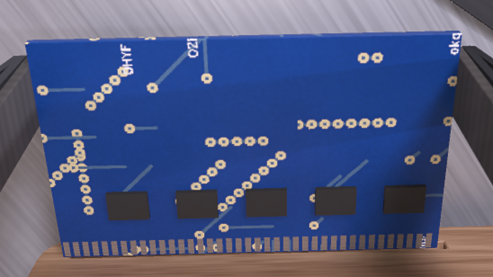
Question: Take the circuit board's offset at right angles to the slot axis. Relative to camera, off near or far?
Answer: Near

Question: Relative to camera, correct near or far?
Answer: Far

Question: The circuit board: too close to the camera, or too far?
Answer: Too close

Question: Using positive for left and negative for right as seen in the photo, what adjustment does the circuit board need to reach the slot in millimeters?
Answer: -2.0 mm

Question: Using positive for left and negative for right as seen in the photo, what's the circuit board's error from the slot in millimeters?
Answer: +2.0 mm

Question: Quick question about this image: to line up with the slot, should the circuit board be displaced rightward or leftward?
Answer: It should be displaced rightward.

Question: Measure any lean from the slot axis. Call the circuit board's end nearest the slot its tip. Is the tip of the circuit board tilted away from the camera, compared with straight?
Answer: Yes

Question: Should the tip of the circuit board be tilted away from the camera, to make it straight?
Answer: No

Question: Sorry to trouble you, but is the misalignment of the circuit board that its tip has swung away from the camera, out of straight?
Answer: Yes
